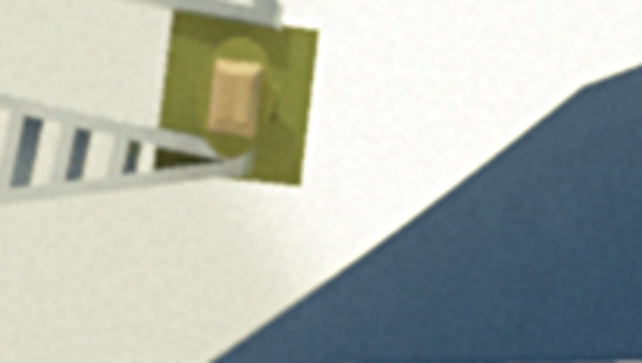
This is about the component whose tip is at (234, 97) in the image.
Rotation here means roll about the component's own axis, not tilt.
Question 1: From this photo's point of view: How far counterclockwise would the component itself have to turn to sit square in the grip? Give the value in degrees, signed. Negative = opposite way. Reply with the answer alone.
-5

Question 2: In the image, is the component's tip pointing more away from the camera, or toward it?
toward

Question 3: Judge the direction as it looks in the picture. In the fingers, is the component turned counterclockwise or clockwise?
counterclockwise

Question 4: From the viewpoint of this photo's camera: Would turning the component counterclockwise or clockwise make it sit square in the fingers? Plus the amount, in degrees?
clockwise, 5 degrees
